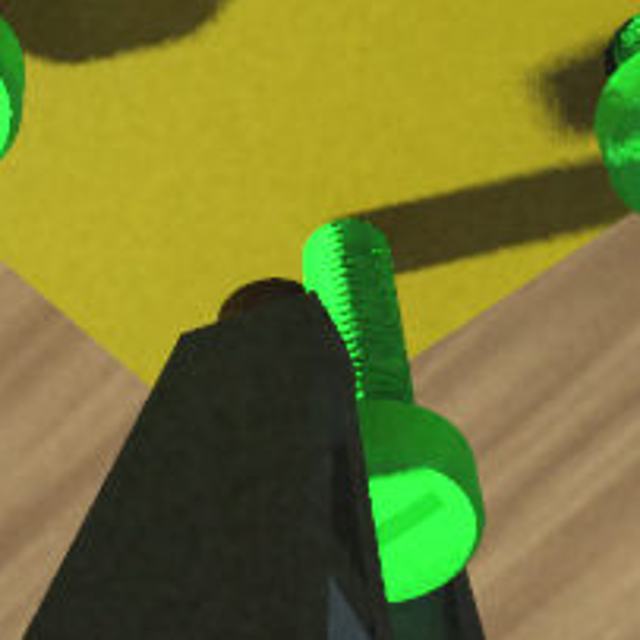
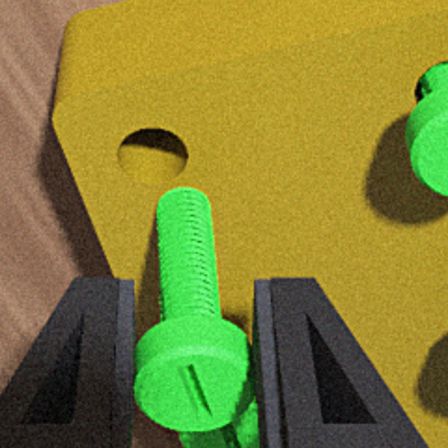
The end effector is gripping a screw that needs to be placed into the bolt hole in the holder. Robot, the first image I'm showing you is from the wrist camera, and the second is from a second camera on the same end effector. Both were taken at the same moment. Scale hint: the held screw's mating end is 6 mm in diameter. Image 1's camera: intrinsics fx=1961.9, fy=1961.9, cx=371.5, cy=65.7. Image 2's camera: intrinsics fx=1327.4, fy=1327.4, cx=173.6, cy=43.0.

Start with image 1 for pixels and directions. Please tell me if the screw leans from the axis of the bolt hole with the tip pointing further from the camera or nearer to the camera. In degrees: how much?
2° further

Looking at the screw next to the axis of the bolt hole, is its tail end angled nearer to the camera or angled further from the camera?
Nearer

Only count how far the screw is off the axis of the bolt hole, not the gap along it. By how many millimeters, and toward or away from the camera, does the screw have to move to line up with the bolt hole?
5.2 mm away from the camera.

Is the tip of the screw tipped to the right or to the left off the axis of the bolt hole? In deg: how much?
0°
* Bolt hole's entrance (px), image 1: (272, 322)
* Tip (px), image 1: (346, 253)
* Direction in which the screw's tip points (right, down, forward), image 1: [-0.09, -0.49, 0.87]
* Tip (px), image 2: (183, 206)
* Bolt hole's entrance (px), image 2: (152, 156)
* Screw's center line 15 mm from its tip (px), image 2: (189, 305)
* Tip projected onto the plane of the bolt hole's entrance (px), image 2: (183, 205)
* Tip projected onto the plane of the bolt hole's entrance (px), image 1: (345, 251)
